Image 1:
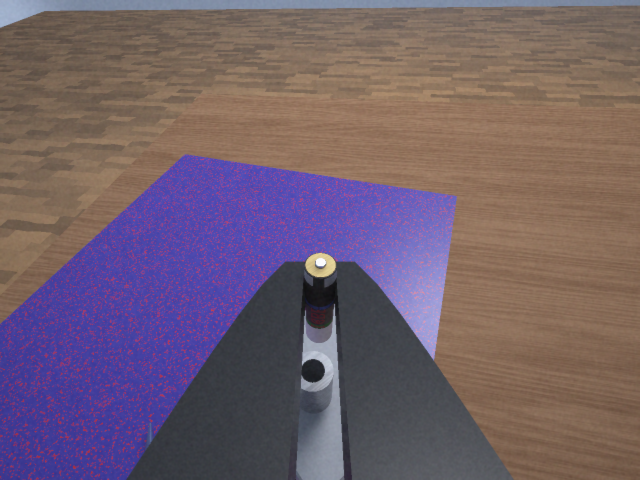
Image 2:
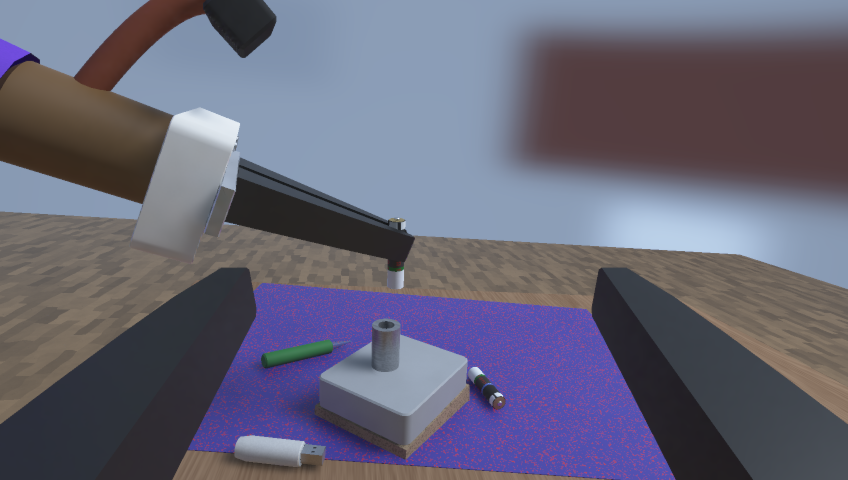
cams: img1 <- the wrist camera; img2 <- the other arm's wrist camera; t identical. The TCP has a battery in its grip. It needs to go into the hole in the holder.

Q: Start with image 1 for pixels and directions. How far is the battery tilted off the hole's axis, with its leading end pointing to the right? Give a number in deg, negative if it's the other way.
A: -1
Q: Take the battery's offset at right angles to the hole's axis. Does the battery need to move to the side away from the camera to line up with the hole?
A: No
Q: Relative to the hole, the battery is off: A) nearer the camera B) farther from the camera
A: B
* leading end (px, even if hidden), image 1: [318, 331]
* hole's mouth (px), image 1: [312, 370]
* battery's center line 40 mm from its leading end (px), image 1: [320, 272]
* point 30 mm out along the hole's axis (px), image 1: [311, 339]
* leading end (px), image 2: [395, 286]
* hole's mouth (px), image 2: [386, 324]
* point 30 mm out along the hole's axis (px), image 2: [387, 282]
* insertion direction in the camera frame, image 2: [-0.04, 0.96, 0.28]
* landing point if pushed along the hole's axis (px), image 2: [394, 325]
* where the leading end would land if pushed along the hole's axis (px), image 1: [319, 360]
